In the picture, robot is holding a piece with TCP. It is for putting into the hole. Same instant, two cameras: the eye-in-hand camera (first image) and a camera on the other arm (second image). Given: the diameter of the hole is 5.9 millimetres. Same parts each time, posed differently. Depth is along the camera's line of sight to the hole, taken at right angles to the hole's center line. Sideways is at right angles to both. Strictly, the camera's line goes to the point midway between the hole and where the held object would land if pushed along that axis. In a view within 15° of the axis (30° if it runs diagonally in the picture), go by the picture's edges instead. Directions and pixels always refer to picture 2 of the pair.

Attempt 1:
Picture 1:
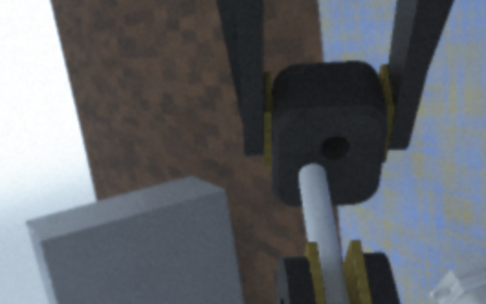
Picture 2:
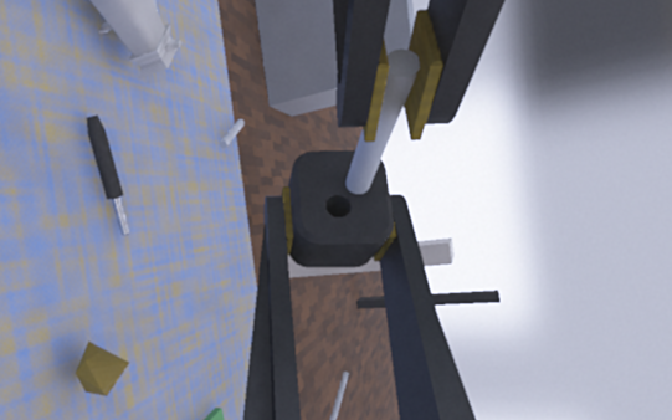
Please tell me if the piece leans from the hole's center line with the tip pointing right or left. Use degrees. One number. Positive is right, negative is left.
+3
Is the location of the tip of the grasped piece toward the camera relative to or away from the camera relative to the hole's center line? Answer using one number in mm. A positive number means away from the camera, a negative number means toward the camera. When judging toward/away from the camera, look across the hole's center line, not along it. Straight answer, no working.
+6.3
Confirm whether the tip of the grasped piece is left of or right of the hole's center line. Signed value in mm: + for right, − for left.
+1.9
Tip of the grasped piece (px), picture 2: (357, 183)

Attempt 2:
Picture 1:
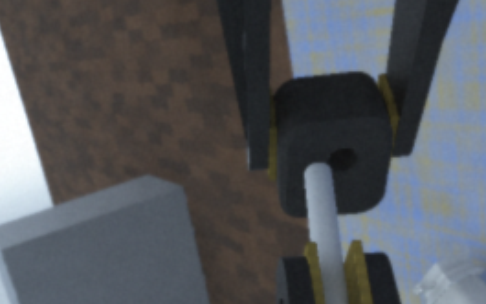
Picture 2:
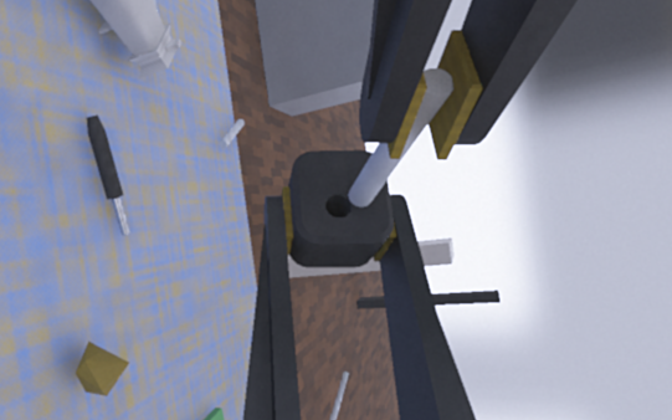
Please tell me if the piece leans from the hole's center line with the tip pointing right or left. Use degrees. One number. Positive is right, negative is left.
-3
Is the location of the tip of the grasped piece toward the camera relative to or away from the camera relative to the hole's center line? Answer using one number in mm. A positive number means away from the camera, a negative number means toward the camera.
+4.2
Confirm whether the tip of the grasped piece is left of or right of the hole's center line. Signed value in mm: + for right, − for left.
+3.6
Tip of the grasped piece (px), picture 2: (360, 196)

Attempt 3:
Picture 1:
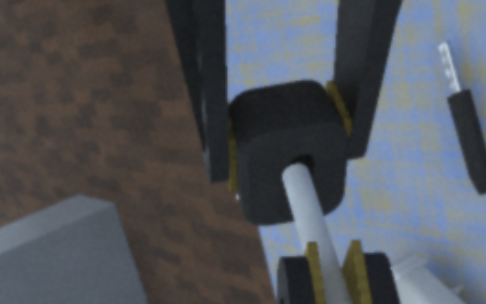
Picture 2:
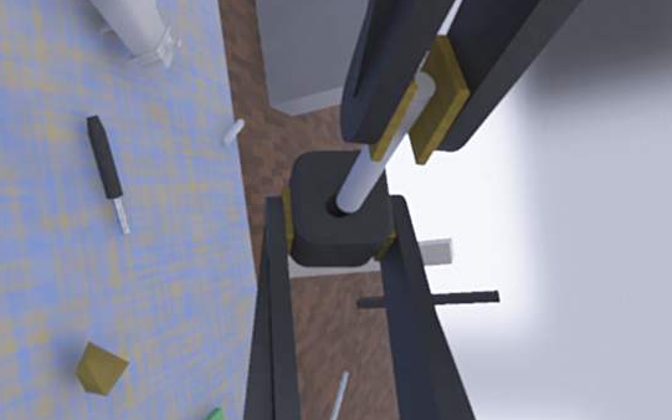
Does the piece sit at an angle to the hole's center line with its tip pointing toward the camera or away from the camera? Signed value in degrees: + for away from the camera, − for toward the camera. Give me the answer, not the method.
-2
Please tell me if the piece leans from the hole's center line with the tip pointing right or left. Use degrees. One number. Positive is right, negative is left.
-2
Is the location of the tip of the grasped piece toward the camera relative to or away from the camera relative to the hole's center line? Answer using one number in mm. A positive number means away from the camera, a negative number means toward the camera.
+1.0
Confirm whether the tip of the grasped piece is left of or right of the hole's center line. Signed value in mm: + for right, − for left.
+1.7
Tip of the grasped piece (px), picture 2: (348, 201)

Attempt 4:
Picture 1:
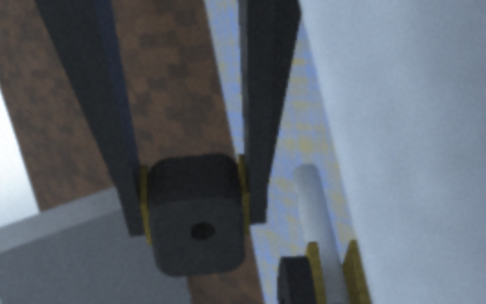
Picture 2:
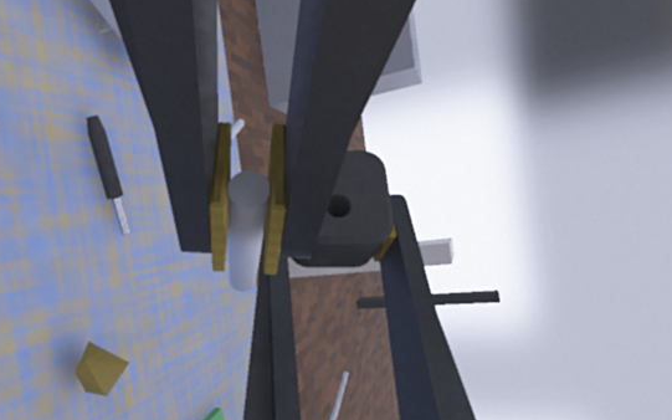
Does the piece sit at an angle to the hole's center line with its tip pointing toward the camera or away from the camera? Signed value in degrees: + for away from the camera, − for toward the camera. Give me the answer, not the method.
0
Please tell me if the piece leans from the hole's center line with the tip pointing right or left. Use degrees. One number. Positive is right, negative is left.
0
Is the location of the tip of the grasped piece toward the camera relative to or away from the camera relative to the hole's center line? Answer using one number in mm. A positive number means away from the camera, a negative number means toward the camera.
-26.7
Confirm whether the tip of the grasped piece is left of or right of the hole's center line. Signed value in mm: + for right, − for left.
-15.3
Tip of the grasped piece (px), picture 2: (242, 278)

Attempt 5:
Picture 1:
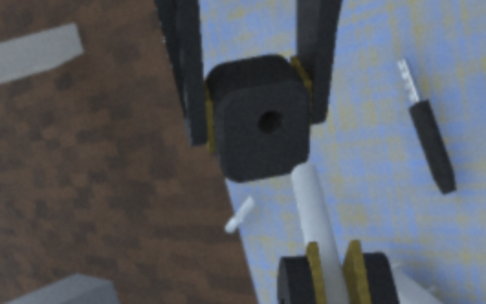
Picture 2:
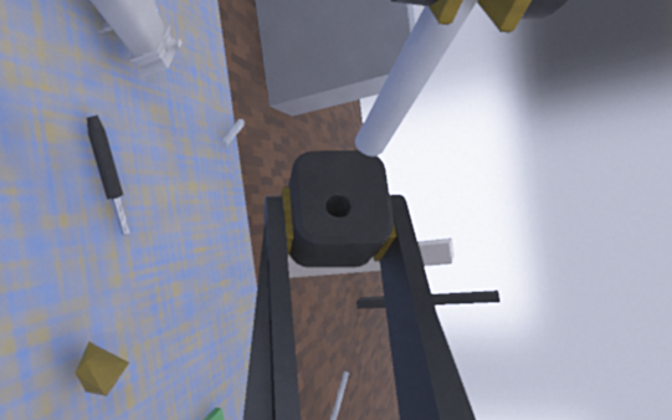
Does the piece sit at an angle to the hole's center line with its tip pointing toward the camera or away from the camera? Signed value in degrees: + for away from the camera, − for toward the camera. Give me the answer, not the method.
-10
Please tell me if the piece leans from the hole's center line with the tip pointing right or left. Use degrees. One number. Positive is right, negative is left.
-3
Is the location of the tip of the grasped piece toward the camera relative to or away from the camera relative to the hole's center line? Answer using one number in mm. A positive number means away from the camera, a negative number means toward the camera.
-1.7
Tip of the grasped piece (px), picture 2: (370, 143)

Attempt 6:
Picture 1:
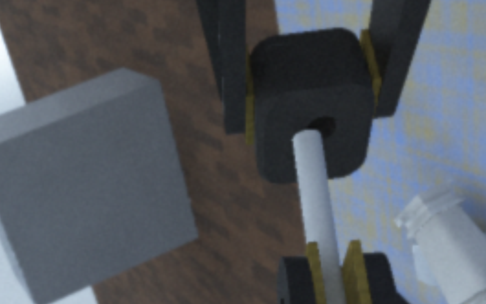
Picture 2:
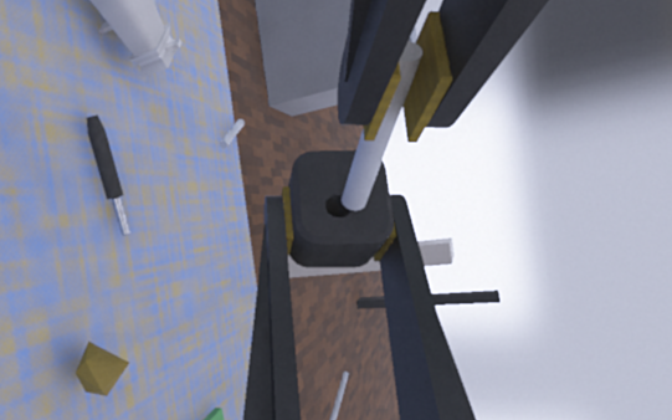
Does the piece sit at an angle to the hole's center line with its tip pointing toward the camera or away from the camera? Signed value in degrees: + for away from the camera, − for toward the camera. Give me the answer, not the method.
-10
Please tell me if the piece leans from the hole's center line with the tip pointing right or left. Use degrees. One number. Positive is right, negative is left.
+5
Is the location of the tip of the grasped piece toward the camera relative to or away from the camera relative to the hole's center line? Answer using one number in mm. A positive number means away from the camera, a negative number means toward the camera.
+1.9
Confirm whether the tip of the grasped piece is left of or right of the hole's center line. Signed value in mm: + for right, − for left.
+2.7
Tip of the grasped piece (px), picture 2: (353, 200)
